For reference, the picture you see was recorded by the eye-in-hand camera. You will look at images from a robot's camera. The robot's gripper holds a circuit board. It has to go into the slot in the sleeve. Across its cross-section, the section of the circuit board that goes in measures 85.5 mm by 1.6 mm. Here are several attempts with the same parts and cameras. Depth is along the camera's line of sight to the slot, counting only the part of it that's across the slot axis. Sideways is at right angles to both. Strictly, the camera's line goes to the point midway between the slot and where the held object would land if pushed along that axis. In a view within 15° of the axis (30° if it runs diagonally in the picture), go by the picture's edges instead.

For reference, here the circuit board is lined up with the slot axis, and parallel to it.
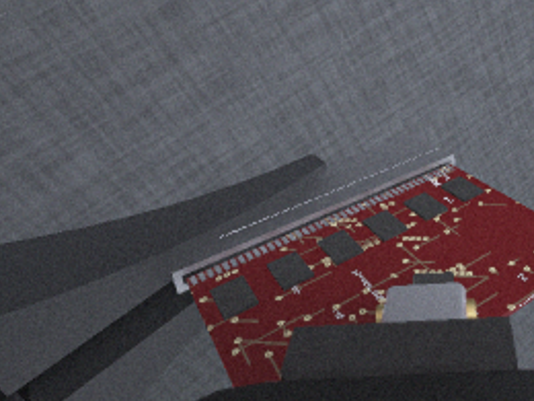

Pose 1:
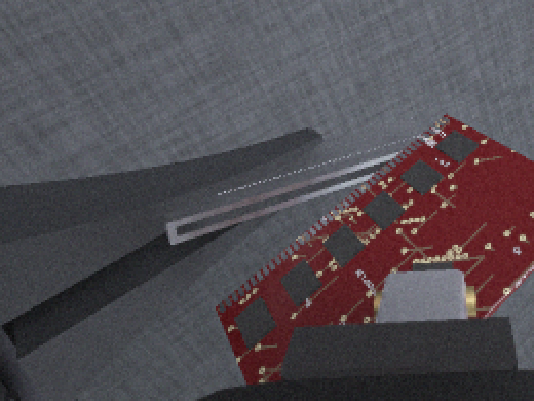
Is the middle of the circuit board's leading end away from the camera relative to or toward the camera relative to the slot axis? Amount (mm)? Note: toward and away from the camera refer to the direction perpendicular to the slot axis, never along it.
away, 3.2 mm

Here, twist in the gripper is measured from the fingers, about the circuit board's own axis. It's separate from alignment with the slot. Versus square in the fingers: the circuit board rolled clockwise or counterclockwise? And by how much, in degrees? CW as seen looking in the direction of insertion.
counterclockwise, 23°

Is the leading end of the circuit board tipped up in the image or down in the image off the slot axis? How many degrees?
up, 3°
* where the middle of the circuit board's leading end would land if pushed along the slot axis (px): [331, 194]

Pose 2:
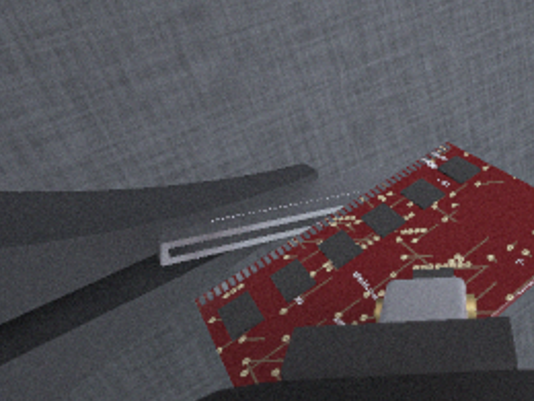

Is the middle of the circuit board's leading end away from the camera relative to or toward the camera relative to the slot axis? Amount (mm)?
toward, 4.4 mm

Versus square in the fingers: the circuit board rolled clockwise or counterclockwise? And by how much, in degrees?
counterclockwise, 11°

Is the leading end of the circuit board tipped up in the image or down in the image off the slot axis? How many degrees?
0°
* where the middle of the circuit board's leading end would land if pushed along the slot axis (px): [324, 200]

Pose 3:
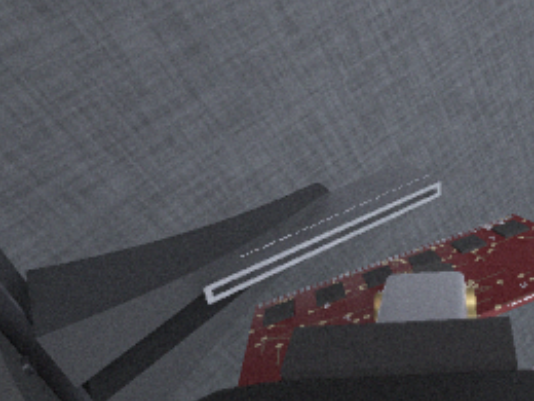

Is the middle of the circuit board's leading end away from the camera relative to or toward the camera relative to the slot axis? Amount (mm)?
away, 0.9 mm

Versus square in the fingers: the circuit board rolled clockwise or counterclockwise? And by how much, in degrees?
counterclockwise, 5°
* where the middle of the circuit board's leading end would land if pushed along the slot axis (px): [354, 221]

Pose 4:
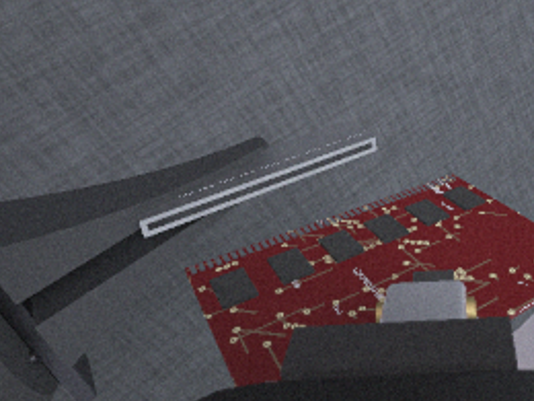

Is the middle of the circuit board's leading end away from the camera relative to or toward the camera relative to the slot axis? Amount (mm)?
toward, 7.5 mm

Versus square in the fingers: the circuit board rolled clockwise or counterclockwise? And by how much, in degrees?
clockwise, 4°
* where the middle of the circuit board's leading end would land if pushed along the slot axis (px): [275, 155]

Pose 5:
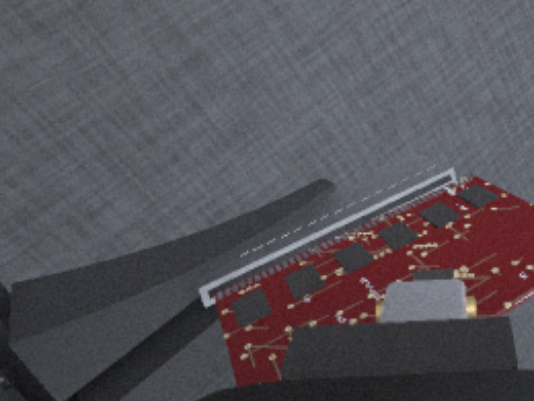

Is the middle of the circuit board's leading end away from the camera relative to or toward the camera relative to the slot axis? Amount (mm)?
toward, 2.8 mm

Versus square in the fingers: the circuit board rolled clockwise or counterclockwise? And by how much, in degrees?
counterclockwise, 5°

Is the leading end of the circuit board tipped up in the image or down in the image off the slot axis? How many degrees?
up, 4°
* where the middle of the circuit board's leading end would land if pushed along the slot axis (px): [344, 219]

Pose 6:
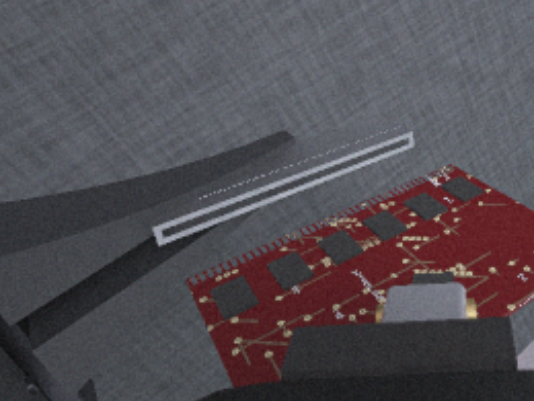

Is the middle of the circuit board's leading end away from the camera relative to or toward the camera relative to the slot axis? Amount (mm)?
0.0 mm

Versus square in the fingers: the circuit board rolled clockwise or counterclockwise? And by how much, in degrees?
0°

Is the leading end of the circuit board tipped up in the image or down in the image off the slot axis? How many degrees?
0°
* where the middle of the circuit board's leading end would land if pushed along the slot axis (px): [302, 181]

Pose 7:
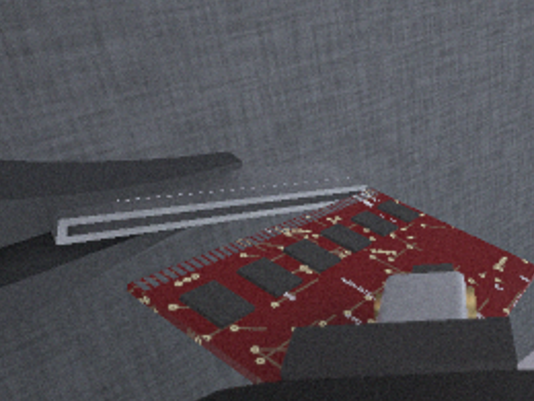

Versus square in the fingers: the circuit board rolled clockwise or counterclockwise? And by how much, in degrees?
clockwise, 18°
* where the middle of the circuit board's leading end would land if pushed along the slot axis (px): [246, 192]
